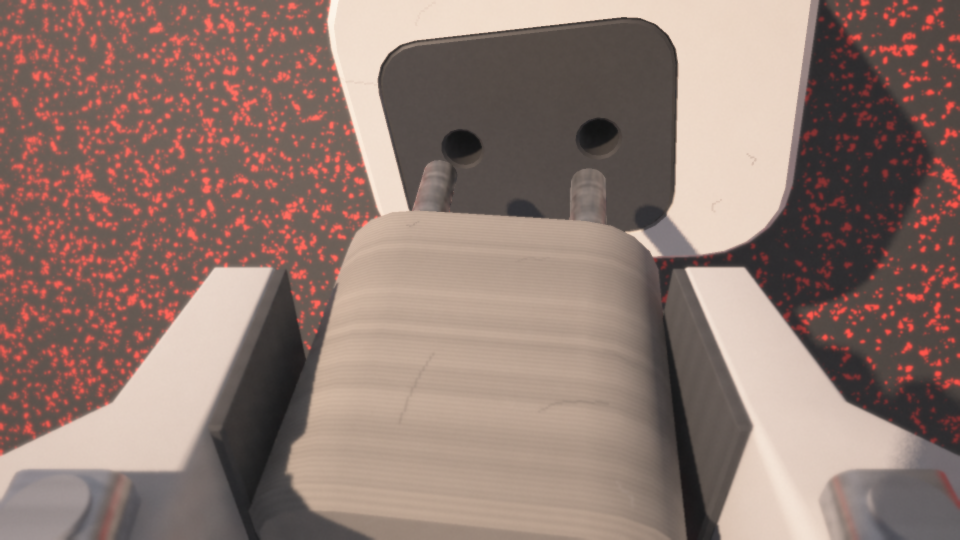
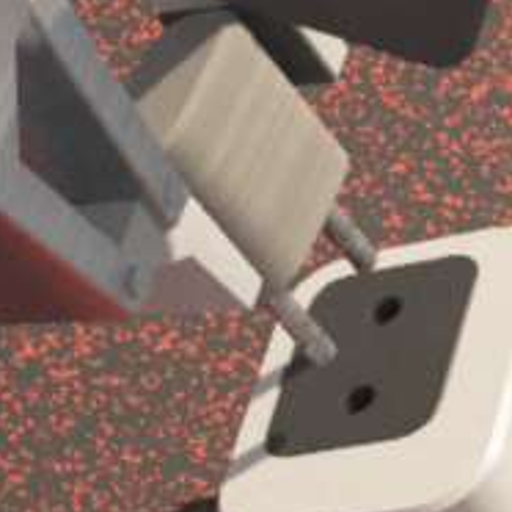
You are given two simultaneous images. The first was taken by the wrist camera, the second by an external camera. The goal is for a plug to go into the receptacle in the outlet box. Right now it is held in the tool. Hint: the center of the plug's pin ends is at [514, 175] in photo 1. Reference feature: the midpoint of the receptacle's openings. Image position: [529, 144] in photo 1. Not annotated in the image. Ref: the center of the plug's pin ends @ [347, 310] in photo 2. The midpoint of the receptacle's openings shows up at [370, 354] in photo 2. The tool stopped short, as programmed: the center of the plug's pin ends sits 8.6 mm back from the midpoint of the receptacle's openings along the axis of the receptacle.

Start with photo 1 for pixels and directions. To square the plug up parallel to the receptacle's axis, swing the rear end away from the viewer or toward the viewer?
toward
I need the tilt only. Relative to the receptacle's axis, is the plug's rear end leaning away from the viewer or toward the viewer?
away
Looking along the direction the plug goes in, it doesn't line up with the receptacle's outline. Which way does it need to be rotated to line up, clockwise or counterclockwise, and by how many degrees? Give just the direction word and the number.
counterclockwise 9
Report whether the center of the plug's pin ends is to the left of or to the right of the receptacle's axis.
left
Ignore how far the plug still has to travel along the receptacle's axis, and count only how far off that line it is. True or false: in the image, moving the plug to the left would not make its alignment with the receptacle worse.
False
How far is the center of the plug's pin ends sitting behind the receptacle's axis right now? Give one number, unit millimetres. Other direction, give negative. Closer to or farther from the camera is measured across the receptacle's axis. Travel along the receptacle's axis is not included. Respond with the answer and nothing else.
0.4
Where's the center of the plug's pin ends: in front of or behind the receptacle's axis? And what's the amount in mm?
behind, 0.4 mm
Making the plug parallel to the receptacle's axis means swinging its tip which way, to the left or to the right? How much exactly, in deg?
right, 2°
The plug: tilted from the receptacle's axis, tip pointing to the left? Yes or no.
yes
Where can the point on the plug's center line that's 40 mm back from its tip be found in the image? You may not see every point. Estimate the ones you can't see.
[476, 453]
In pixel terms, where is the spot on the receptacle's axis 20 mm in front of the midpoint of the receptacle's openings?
[514, 223]
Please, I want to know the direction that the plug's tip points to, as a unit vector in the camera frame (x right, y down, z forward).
[0.12, -0.70, 0.70]
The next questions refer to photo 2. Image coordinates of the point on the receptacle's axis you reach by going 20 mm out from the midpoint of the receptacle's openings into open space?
[313, 264]
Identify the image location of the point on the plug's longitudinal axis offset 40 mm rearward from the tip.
[199, 132]
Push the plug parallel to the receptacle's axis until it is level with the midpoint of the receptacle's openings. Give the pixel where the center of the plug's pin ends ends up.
[372, 349]
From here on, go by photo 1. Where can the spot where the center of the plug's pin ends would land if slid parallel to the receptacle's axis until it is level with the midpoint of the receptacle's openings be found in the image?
[520, 145]
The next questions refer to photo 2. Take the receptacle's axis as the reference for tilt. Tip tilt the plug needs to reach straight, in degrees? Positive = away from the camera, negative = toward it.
+4°
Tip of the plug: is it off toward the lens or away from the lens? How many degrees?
Toward the lens, 4°
